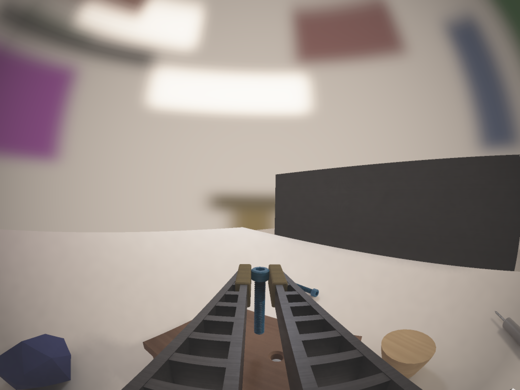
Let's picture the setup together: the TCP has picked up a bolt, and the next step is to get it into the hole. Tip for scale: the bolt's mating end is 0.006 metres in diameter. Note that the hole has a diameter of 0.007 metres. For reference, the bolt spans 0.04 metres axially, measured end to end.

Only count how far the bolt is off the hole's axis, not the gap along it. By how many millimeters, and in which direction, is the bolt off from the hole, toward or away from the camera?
8.6 mm away from the camera

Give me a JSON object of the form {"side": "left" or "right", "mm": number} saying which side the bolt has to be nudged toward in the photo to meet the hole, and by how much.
{"side": "right", "mm": 10.5}

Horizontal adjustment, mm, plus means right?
10.5 mm
